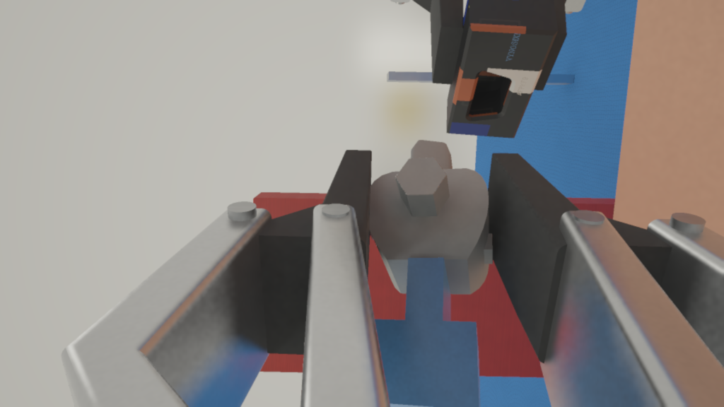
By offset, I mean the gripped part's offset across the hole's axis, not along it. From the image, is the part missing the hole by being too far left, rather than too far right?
Yes
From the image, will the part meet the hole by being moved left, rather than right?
No
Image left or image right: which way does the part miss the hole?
Image left
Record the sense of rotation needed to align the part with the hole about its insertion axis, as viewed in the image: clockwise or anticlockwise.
clockwise
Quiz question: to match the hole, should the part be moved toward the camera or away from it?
Away from it
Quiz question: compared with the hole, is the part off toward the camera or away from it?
Toward it
